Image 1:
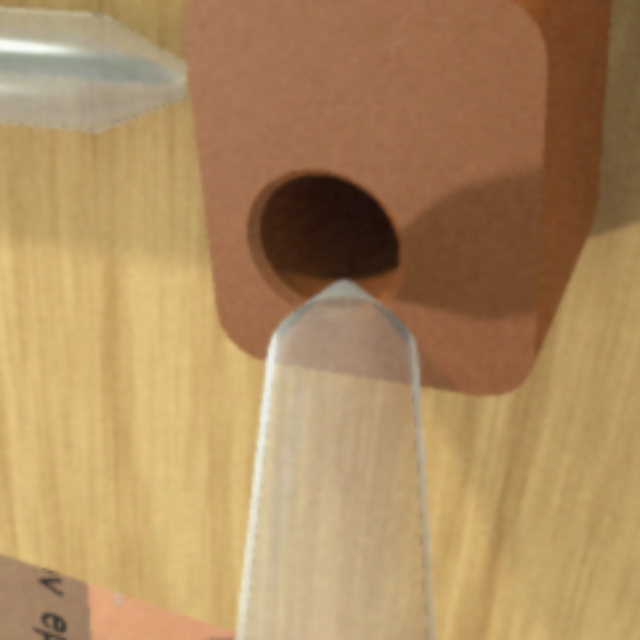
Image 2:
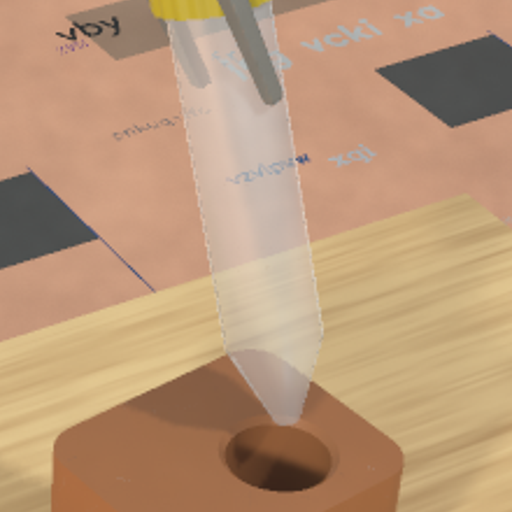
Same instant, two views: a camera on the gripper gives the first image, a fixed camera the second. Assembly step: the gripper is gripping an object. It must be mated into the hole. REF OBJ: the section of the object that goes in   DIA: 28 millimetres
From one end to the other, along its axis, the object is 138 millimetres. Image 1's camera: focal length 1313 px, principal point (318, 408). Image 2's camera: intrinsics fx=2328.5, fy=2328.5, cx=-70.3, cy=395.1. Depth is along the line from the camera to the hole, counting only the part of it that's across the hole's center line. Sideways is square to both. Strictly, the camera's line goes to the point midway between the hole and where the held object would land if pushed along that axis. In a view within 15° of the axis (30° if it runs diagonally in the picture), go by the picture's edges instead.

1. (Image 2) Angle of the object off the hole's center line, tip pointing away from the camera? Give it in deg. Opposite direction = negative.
-12

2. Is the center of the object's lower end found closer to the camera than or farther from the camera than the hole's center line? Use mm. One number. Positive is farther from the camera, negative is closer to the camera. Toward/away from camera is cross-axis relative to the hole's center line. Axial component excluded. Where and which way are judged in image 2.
+9.3

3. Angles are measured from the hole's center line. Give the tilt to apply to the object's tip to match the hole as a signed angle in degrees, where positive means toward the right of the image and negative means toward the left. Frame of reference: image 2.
-14°

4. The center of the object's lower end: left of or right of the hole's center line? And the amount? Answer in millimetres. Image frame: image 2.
right, 1.4 mm

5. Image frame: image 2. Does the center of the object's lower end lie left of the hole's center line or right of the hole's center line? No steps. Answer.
right
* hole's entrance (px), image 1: (325, 247)
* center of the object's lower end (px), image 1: (344, 295)
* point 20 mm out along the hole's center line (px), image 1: (289, 297)
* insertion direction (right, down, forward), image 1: [0.35, -0.56, 0.75]
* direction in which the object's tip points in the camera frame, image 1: [0.03, -0.56, 0.83]
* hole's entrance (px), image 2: (278, 452)
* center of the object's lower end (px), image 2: (287, 419)
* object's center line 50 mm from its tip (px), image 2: (260, 259)
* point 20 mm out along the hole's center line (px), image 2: (285, 397)
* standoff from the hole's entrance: 4.8 mm
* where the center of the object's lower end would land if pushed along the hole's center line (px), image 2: (285, 432)
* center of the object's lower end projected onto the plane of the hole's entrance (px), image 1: (352, 284)

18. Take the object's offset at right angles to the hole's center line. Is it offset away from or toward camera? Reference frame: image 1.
Away
